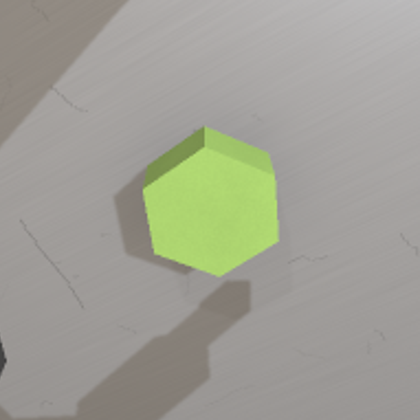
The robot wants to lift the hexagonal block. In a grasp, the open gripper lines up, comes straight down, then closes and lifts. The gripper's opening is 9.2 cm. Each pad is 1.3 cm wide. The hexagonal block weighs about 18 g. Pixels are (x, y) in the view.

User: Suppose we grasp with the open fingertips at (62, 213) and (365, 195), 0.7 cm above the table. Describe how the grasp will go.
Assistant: It's held firmly, and lifts cleanly.
